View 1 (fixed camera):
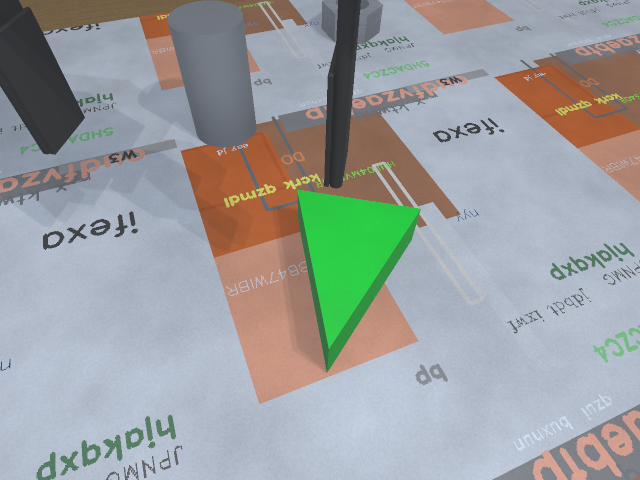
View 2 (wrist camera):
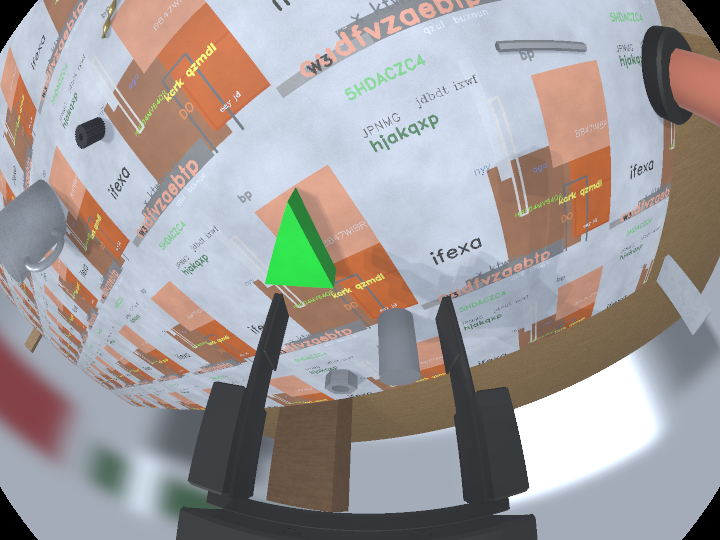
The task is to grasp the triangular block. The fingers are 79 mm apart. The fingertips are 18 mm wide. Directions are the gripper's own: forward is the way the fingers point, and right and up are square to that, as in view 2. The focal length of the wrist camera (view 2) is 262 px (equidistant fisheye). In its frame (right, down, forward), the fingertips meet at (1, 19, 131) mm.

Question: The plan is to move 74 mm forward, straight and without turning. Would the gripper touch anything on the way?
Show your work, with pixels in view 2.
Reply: Path of the gripper's tip: (362, 307) to (363, 228)
Height above the table: 75 mm to 0 mm
After 54 mm, a finger hits the triangular block at (304, 255).
Answer: Yes

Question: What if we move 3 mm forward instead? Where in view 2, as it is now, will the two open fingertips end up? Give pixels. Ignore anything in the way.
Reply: (287, 301) and (437, 304)

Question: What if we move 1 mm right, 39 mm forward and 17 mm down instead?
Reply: (304, 278) and (423, 280)

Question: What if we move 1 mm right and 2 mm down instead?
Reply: (288, 308) and (439, 311)

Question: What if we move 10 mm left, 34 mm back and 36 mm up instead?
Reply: (220, 307) and (452, 314)
